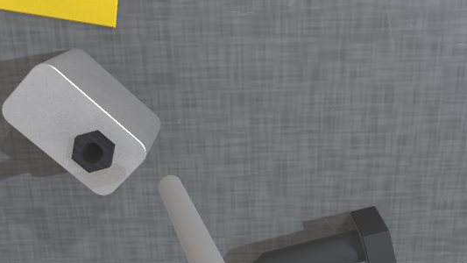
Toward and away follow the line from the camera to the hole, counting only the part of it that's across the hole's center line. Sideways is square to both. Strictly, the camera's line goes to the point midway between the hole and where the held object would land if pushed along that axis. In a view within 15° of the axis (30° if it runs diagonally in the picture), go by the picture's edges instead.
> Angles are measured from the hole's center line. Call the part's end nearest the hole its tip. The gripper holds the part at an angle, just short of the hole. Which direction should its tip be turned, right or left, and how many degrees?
Right, 17 degrees
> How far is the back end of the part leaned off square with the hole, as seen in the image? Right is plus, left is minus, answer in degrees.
17°
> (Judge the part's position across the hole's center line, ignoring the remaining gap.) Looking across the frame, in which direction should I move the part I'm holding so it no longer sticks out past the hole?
To the left.
